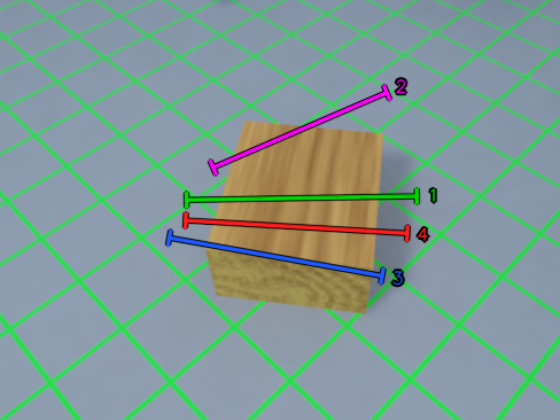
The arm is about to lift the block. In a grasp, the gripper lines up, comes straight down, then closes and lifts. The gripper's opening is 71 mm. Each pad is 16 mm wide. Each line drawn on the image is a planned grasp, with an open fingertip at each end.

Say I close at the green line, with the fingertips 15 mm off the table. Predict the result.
It's held firmly, and lifts cleanly.
